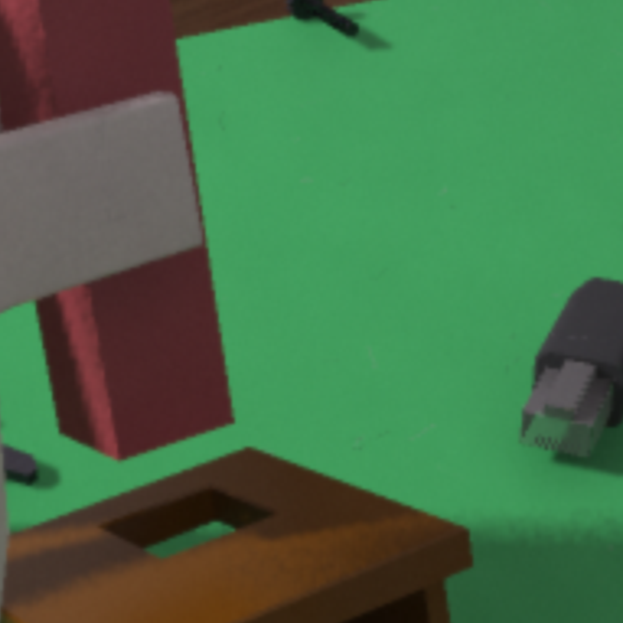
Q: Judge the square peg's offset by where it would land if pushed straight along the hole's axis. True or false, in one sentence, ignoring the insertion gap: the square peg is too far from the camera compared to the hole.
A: False, it is not too far from the camera.
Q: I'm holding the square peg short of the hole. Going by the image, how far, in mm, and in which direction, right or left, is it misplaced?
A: 2.9 mm, left
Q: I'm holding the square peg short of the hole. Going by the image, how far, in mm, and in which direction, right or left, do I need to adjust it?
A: 2.9 mm, right
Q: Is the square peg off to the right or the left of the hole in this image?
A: The left
